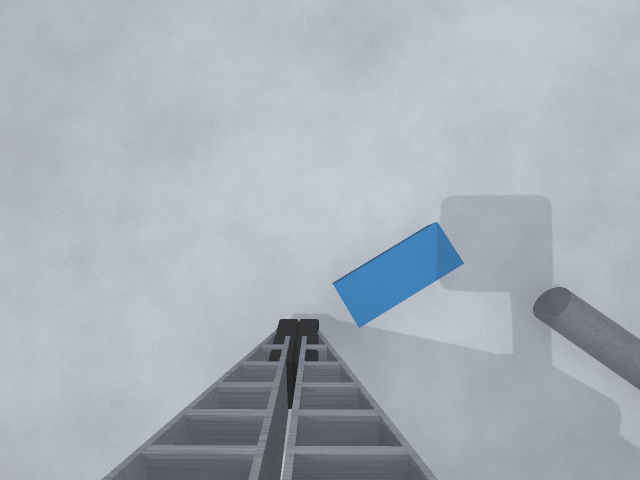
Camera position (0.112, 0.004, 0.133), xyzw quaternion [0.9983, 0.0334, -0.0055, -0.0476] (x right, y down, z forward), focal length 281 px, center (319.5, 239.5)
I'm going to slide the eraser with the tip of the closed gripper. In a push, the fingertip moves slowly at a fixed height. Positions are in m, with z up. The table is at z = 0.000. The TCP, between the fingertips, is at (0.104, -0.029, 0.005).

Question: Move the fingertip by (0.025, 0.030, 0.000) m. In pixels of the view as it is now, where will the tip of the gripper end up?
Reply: (360, 275)

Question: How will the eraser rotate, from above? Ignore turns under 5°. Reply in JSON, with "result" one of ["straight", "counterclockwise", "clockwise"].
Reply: {"result": "clockwise"}
